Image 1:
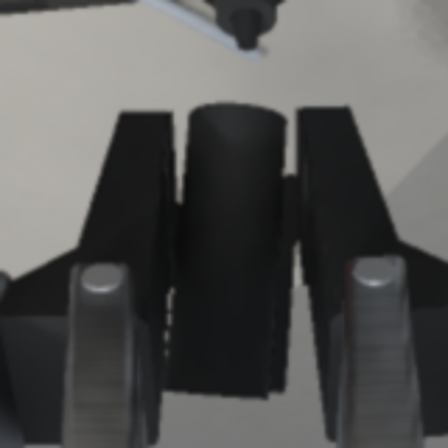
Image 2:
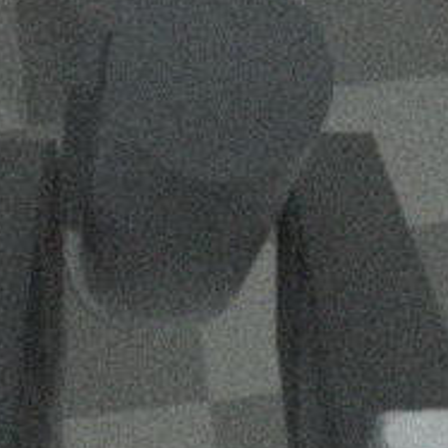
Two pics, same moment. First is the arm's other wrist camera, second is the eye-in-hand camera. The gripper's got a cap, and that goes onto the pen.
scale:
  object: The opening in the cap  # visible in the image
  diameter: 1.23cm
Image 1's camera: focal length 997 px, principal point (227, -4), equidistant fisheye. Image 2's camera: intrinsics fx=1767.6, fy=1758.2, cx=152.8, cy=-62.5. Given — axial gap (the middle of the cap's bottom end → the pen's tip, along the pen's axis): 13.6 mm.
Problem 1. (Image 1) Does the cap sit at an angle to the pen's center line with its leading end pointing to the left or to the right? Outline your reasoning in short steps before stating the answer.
Leading end at (238, 116)
30 mm back along its center line: (223, 302)
If it were straight, that would be at (242, 285)
The difference has a component of 20.8 px to the left
At about 6.74 px/mm, that's 20.8 / 6.74 = 3.1 mm
Its back end leans asin(3.1 / 30) = 6° that way, so its leading end points to the right
Answer: Right
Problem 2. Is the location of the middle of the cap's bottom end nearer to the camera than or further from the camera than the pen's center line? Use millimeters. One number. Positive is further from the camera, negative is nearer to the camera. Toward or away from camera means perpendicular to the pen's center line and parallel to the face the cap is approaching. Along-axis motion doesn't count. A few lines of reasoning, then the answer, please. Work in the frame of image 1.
Leading end at (238, 116), pen at (247, 45)
Gap along the axis ≈ 13.6 mm
Pushed straight on, it lands at (236, 50)
Its miss has a component of 5.3 px further from the camera
Scale that way ≈ 3.74 px/mm
Offset = 5.3 / 3.74 = 1.4 mm
Answer: 1.4
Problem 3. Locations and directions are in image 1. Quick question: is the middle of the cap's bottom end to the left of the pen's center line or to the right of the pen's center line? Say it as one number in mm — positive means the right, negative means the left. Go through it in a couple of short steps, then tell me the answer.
Leading end at (238, 116), pen at (247, 45)
Gap along the axis ≈ 13.6 mm
Pushed straight on, it lands at (236, 50)
Its miss has a component of 10.9 px to the left
Scale that way ≈ 5.94 px/mm
Offset = 10.9 / 5.94 = 1.8 mm
Answer: -1.8
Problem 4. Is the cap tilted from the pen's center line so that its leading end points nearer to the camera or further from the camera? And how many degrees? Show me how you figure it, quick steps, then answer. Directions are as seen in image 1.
If it were straight, the cap would be seen about 55° from end-on
It's seen about 74° from end-on
Its back end leans 74 - 55 = 19° further from the camera, so its leading end points nearer to the camera
Answer: 19° nearer
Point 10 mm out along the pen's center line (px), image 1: (249, 92)
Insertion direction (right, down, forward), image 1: [-0.01, -0.74, 0.67]
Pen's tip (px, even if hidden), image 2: (145, 257)
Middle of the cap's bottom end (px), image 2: (163, 251)
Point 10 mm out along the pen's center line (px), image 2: (144, 264)
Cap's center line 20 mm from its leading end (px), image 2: (185, 182)
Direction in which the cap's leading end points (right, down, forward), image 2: [-0.08, 0.44, 0.89]
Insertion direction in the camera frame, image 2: [0.01, 0.12, 0.99]
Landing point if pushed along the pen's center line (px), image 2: (163, 242)
